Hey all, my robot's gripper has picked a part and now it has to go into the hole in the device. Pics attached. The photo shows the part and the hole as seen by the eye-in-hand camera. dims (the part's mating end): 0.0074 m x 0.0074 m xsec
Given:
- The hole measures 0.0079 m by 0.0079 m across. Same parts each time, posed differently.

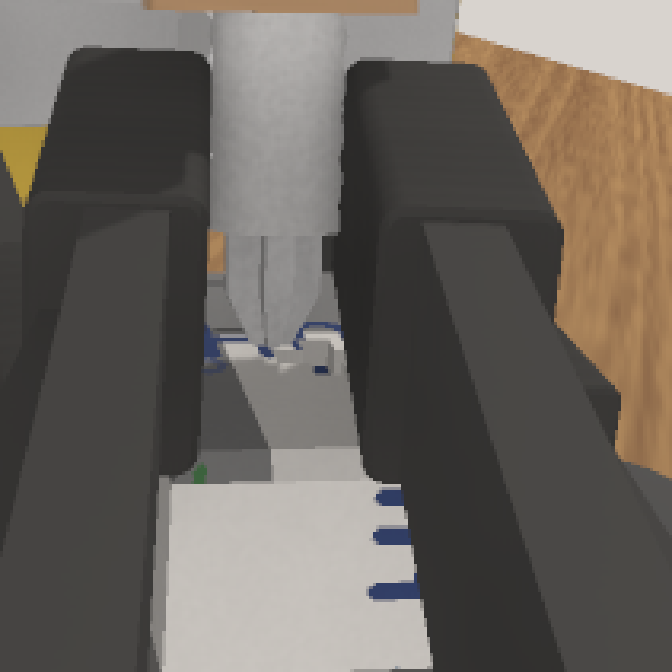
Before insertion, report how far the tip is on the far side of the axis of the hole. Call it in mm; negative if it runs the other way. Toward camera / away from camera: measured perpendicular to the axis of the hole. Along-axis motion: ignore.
-1.6

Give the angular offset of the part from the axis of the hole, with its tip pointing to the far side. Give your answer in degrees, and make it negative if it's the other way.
-9

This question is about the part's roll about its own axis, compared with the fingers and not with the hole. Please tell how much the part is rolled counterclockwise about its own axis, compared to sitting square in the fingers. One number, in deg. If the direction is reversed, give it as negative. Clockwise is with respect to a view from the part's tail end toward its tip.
+6

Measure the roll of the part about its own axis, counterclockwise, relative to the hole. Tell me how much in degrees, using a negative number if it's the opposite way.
-2

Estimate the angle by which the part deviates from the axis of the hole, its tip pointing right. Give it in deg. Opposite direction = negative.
+2

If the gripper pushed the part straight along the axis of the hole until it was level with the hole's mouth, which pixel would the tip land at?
(269, 359)

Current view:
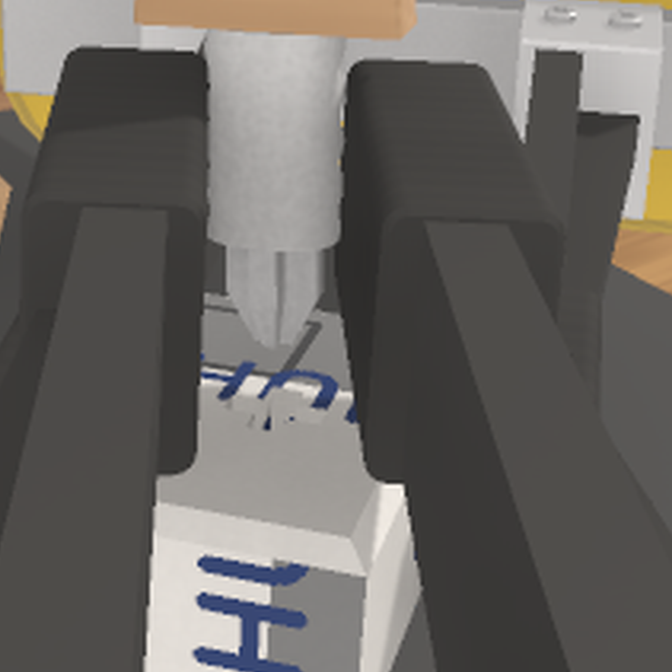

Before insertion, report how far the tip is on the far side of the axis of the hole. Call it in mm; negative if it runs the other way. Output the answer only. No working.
+4.9

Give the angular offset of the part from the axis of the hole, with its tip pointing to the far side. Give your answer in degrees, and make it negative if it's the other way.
-1

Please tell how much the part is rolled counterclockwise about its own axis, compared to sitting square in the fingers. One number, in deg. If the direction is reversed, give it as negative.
-17

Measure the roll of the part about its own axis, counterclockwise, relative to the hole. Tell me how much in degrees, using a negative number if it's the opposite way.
0

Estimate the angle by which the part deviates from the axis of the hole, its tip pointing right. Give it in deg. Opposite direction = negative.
+3

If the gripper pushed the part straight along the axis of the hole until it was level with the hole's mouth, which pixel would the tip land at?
(272, 382)

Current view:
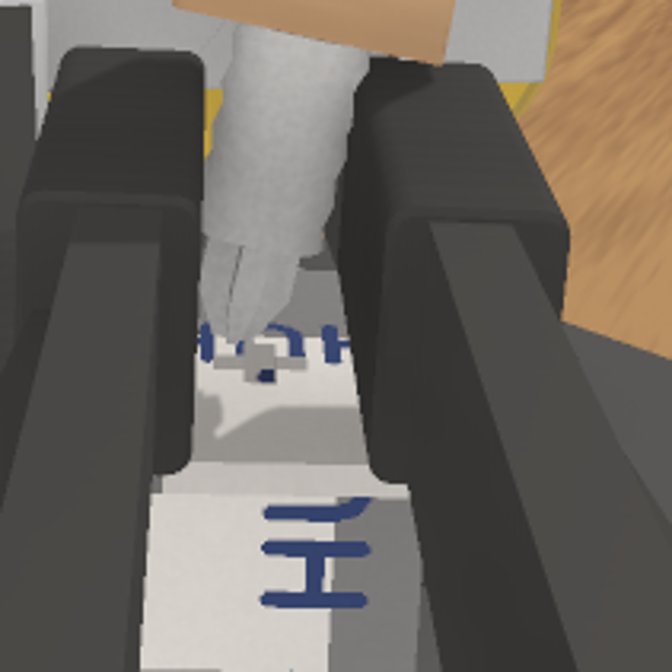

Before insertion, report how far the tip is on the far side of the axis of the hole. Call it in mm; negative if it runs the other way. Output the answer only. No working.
-3.6

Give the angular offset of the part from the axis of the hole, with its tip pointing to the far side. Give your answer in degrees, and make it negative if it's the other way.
-1

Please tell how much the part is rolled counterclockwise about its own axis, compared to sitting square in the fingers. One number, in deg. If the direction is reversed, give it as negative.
0

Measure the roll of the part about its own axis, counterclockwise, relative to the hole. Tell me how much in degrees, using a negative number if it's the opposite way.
0

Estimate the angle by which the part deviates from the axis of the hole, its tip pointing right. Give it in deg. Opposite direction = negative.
-11

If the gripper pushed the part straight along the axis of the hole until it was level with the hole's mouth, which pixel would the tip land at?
(230, 380)

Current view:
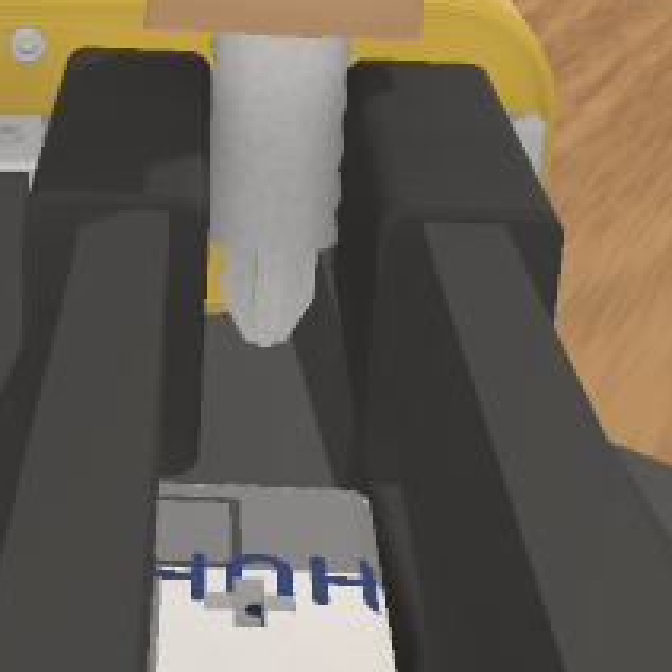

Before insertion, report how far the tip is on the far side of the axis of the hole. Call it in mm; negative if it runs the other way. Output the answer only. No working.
0.0

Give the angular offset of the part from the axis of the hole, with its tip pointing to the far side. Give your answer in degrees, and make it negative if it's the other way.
0

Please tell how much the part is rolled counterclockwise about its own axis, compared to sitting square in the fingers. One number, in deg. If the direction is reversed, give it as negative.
0

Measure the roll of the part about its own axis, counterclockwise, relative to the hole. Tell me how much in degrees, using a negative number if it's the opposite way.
0

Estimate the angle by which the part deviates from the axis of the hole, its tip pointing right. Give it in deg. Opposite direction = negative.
0

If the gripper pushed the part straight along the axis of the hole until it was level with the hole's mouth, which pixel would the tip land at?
(249, 602)

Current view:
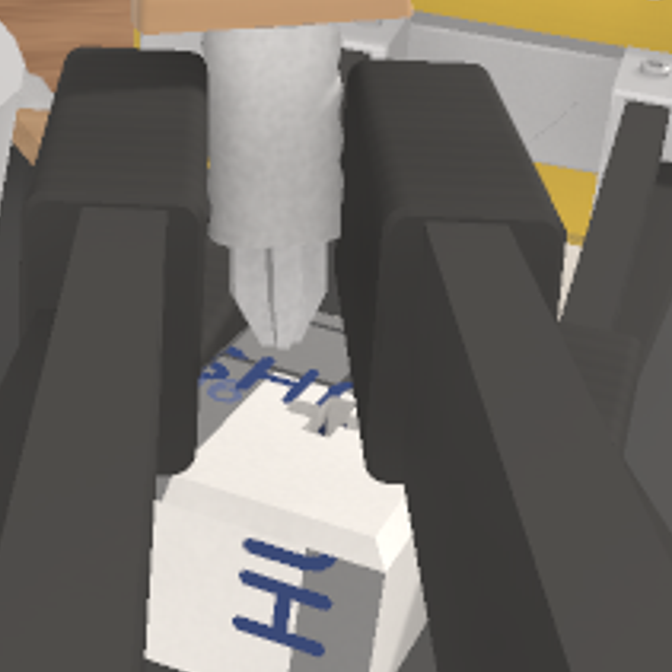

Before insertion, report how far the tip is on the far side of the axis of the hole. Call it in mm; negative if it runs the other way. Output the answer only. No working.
-14.5

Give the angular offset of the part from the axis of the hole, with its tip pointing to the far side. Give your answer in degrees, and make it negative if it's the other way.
-5

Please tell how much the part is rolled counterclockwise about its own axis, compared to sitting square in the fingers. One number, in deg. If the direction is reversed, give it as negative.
+10

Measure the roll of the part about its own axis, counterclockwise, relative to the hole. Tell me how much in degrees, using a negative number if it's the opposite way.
+34

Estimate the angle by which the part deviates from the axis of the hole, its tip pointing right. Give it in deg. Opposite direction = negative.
+9

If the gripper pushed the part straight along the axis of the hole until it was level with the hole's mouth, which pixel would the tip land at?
(260, 486)

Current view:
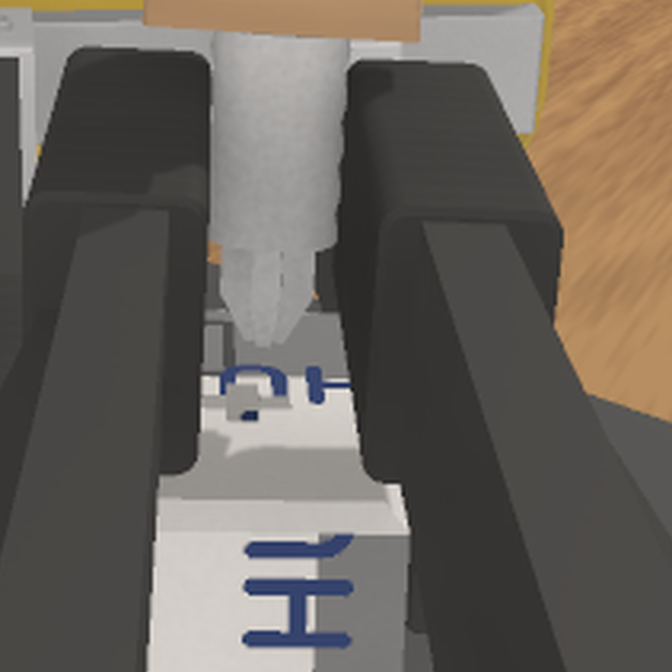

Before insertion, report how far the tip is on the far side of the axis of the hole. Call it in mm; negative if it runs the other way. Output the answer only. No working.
-1.4

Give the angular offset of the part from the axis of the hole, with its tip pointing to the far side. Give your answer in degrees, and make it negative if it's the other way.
+2

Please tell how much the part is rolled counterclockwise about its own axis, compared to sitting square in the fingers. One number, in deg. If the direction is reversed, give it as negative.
-4

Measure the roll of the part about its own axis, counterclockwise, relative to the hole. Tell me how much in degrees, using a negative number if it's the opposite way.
-4

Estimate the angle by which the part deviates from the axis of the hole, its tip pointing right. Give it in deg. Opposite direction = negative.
-1

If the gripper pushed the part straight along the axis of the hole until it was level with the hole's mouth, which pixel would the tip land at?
(262, 409)
